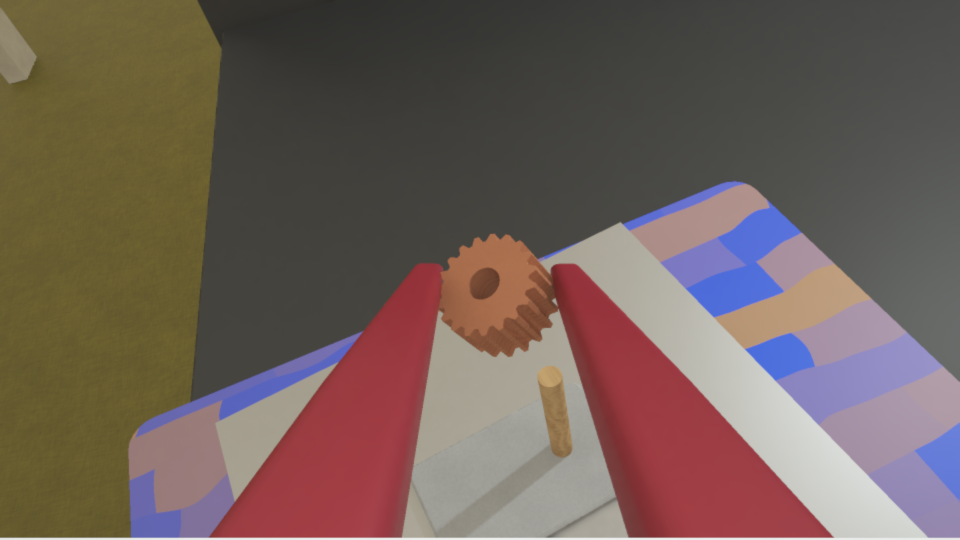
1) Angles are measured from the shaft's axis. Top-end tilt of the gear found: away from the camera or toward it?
The top end is tilted 10° toward the camera.

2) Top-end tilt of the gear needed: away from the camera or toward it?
The top end needs tilting 10° away from the camera.

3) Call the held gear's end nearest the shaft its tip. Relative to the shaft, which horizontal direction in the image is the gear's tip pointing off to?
Right

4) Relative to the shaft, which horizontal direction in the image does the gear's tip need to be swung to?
Left

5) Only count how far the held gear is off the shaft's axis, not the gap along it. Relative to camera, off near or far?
Near

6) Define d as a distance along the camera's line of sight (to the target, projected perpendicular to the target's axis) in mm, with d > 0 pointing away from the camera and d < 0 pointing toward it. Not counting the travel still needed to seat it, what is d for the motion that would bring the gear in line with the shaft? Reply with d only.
8.0

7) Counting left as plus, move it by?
-6.0 mm
